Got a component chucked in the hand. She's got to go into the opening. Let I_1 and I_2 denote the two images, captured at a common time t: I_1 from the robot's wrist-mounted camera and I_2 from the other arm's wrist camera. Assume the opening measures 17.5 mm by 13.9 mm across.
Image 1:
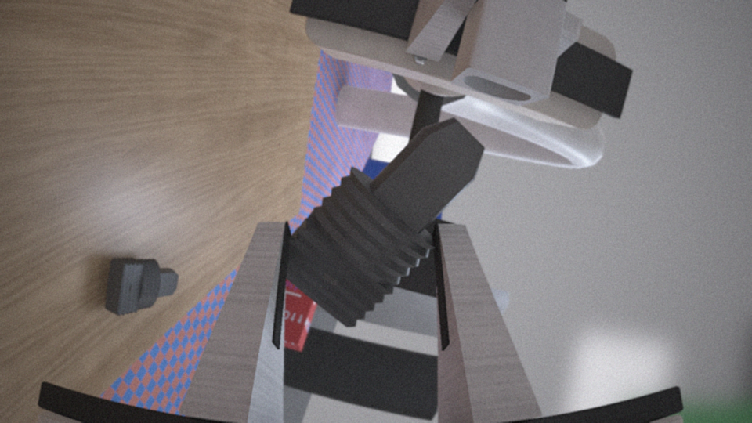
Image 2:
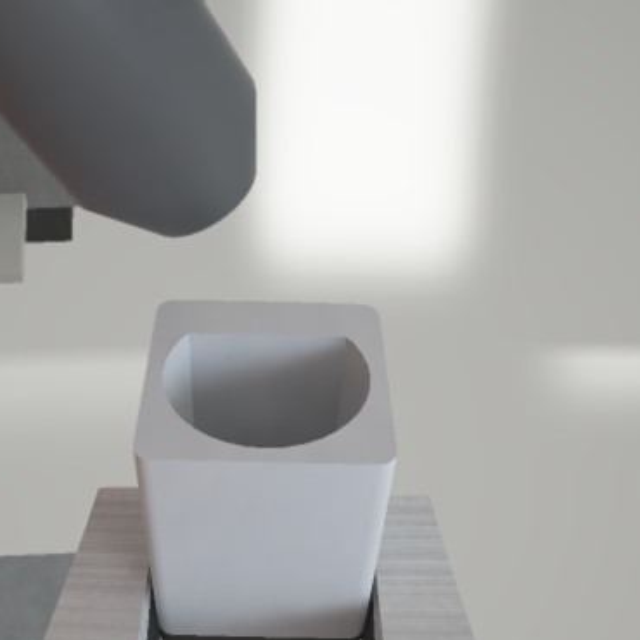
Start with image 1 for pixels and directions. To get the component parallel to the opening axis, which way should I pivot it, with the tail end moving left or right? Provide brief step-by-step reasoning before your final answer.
Leading end at (469, 132)
50 mm back along its center line: (324, 278)
If it were straight, that would be at (407, 336)
The difference has a component of 98.0 px left
At about 4.03 px/mm, that's 98.0 / 4.03 = 24.3 mm
Its tail end leans asin(24.3 / 50) = 29° that way, so its leading end points right
Answer: right

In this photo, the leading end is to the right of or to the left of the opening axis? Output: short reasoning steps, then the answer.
Leading end at (469, 132), opening at (496, 88)
Gap along the axis ≈ 13.5 mm
Pushed straight in, it lands at (483, 76)
Its miss has a component of 15.4 px left
Scale that way ≈ 4.23 px/mm
Offset = 15.4 / 4.23 = 3.6 mm
Answer: left

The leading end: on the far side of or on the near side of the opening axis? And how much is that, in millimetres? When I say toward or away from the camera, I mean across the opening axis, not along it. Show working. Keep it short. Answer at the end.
Image 1: leading end at (469, 132), opening at (496, 88)
Image 2: leading end at (201, 191), opening at (266, 373)
Let g be the gap along the axis, d the offset away from image 1's camera, and s the offset to the right in image 1
s ≈ -3.6 mm
In image 1 it looks 11.1 mm out along the axis: 0.97 g + 0.25 d = 11.1
In image 2 it looks 14.6 mm out along the axis: 0.75 g - 0.63 d + 0.17 s = 14.6
Solving: g = 13.5 mm, d = -8.1 mm
Answer: 8.1 mm to the near side

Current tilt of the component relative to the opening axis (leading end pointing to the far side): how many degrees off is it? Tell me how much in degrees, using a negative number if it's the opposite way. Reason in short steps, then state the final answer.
If it were straight, the component would be seen about 83° from end-on
It's seen about 87° from end-on
Its tail end leans 87 - 83 = 4° to the far side, so its leading end points to the near side
Answer: -4

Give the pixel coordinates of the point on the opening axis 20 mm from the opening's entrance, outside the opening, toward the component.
(476, 166)

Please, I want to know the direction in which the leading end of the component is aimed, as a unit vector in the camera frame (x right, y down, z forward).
[0.67, -0.69, -0.26]

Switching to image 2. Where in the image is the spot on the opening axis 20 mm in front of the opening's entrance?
(271, 157)

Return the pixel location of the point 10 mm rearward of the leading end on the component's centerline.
(135, 101)

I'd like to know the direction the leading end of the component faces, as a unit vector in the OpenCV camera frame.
[0.44, 0.48, 0.76]

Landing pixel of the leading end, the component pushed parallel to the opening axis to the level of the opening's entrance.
(206, 323)

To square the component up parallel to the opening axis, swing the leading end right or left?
left

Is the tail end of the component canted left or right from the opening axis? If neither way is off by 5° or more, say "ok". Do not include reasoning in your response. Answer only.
left
